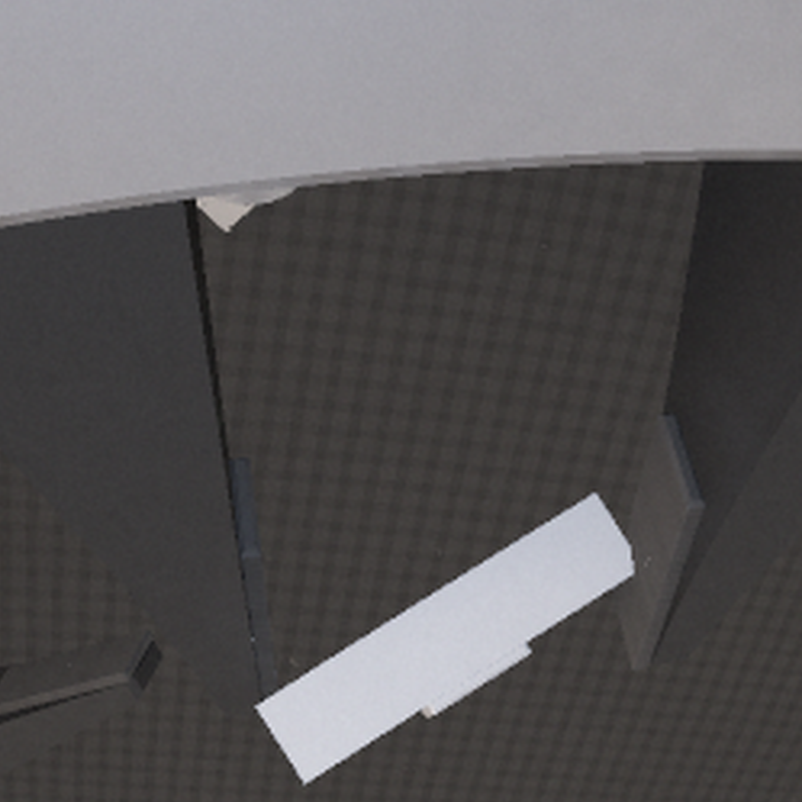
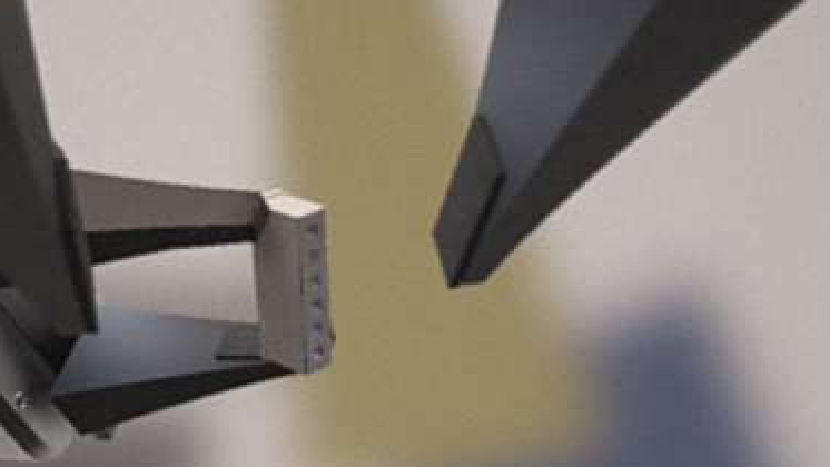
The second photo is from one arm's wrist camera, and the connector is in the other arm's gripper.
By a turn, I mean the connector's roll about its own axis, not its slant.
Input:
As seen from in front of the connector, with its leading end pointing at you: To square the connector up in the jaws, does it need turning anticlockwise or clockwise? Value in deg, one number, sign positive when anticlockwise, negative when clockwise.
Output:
25.2
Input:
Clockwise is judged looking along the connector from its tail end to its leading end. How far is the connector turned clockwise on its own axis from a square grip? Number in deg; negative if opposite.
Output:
-25.2
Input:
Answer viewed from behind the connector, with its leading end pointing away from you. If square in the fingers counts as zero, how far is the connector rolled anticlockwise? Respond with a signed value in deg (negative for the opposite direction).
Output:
25.2
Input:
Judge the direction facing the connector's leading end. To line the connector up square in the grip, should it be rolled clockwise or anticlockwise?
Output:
anticlockwise
